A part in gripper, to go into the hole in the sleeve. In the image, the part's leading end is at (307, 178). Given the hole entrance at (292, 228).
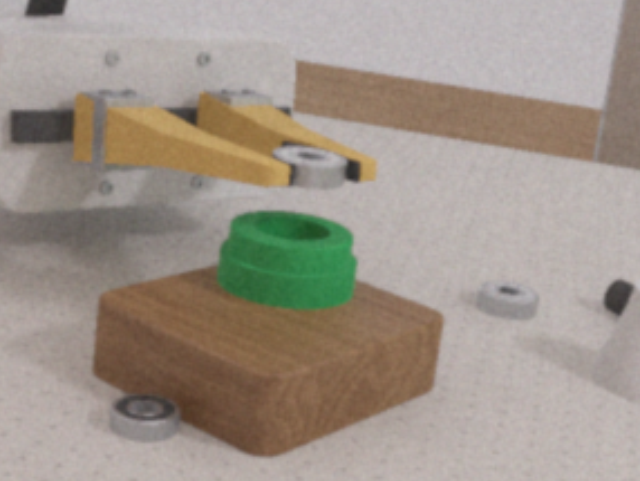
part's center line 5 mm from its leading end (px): (309, 161)
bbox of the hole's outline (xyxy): [254, 216, 330, 240]
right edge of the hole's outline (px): (330, 233)
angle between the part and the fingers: 95 degrees
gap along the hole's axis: 15 mm
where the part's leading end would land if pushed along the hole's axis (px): (300, 229)
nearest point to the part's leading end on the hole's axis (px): (298, 177)
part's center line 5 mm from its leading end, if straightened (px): (309, 161)
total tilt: 0 degrees
